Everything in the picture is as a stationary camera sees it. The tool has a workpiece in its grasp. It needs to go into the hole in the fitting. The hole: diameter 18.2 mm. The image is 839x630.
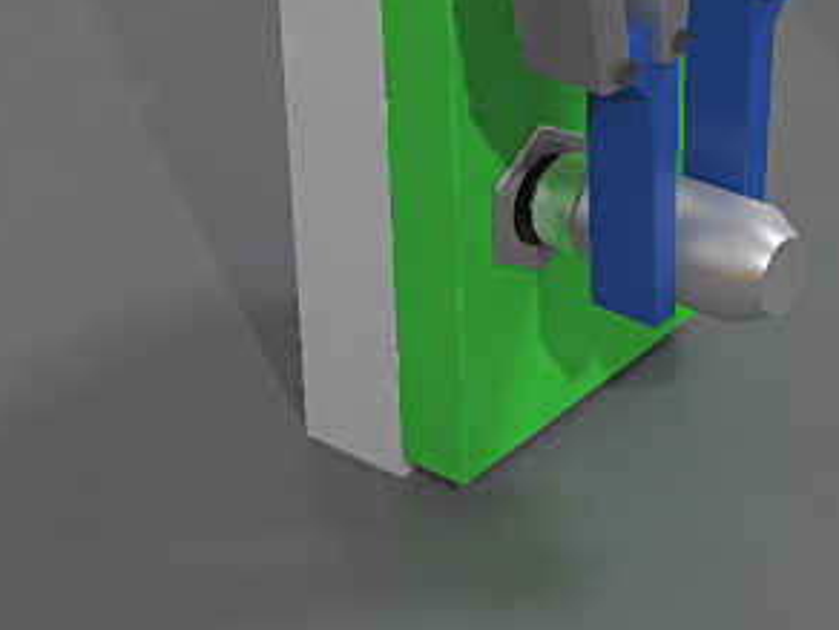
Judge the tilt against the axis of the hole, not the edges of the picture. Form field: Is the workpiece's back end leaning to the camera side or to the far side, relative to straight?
The back end leans 2° to the camera side.
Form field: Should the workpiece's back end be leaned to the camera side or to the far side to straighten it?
The back end should be leaned 2° to the far side.
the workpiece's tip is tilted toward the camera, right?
no
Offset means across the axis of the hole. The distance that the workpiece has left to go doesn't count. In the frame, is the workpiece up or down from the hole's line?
It's up from the line in the frame.
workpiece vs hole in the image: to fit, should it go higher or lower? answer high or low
low
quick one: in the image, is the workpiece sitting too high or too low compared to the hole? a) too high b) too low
a
